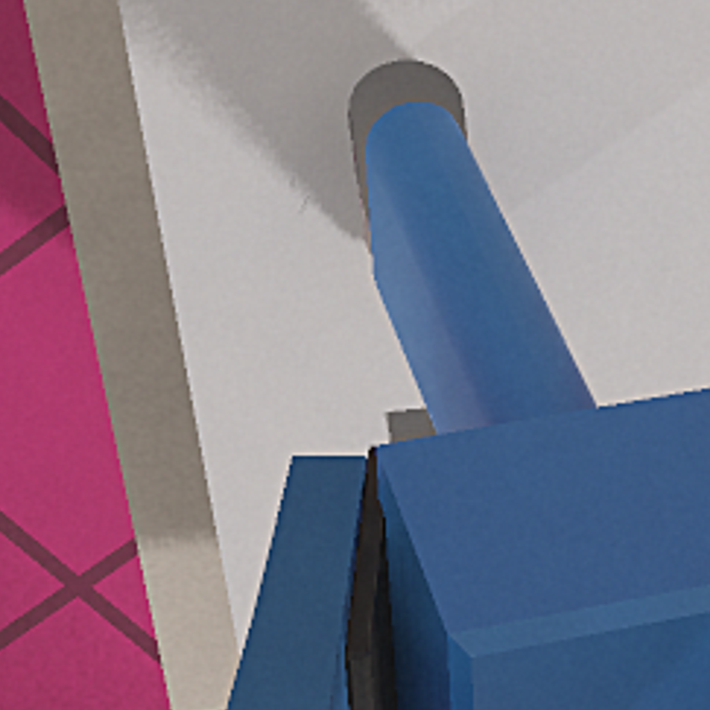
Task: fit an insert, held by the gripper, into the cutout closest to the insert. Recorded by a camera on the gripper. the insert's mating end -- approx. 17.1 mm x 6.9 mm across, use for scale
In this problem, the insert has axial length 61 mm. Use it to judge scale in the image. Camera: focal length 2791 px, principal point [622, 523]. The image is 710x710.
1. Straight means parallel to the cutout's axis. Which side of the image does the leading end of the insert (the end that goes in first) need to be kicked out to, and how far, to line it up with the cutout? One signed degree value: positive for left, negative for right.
-10.5°
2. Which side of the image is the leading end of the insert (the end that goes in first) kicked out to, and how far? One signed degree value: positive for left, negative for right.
10.5°
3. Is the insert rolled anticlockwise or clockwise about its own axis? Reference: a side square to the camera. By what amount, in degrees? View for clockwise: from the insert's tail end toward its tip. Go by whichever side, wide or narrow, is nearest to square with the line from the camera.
Clockwise, 18.1°
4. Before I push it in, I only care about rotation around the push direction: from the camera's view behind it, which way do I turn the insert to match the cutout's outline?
Counterclockwise
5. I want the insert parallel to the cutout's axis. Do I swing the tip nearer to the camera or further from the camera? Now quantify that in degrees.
Further, 0.4°
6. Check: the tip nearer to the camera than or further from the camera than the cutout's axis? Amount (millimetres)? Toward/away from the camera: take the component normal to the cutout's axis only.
0 mm
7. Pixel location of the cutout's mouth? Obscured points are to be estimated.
[413, 172]
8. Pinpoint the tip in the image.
[416, 206]
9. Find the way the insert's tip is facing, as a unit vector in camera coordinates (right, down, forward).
[-0.28, -0.59, 0.75]
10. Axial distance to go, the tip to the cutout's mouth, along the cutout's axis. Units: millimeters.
5 mm
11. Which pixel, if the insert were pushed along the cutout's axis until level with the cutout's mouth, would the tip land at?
[413, 172]
